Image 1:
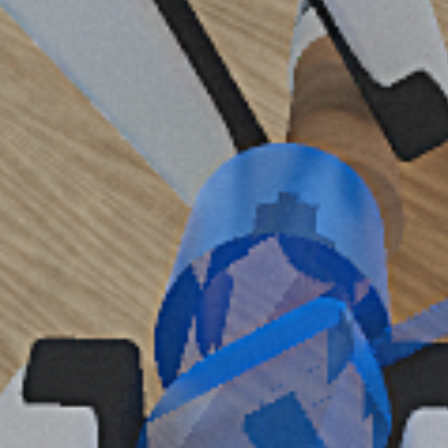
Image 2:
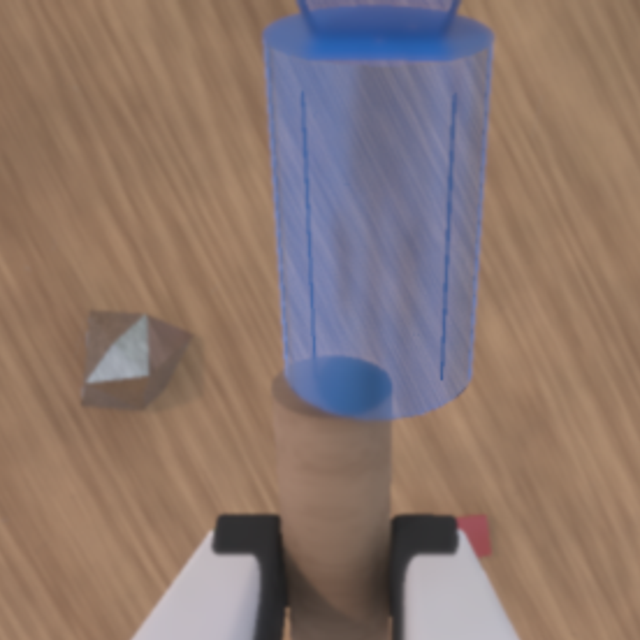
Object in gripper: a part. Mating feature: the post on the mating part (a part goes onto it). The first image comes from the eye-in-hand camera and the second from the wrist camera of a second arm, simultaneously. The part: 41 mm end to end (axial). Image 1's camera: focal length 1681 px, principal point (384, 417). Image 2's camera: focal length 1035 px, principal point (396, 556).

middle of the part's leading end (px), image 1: (285, 238)
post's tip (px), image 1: (339, 223)
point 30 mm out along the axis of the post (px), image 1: (339, 387)
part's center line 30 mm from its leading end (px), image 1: (266, 411)
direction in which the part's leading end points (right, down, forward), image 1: [-0.02, -0.37, 0.93]
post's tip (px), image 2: (331, 385)
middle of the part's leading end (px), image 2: (378, 371)
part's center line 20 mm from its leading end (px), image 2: (378, 55)
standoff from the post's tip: 2 mm
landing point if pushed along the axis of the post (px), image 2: (378, 395)
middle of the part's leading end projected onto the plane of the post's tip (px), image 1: (286, 230)
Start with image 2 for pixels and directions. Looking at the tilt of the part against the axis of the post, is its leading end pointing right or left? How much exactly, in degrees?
0.0 degrees
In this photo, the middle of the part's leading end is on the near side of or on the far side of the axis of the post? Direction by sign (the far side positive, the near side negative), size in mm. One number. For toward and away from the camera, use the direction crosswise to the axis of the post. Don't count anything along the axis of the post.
-1
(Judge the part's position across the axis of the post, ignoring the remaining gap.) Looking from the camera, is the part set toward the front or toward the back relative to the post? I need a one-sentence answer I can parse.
It is set toward the front.
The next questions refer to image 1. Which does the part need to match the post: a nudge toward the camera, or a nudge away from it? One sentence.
It needs a nudge toward the camera.
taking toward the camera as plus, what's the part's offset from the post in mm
-1 mm
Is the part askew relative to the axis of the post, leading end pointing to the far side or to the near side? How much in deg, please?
0.0 degrees
